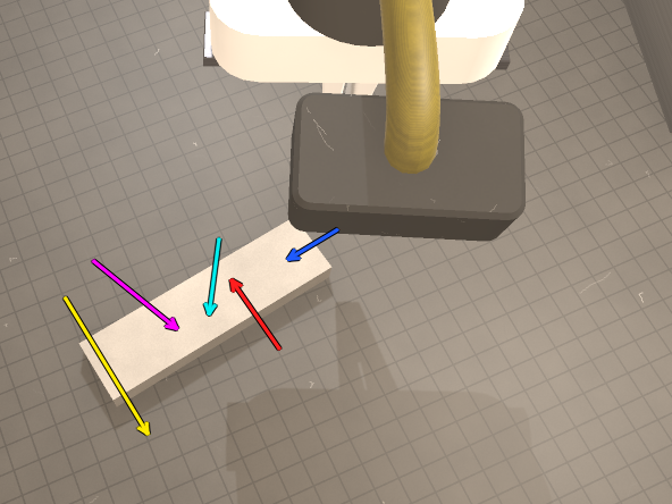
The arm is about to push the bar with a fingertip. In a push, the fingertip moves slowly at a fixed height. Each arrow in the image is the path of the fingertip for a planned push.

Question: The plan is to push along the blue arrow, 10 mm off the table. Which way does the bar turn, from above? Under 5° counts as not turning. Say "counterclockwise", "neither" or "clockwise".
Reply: neither

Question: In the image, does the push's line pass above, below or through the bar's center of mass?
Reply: Through it

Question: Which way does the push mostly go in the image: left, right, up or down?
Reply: left
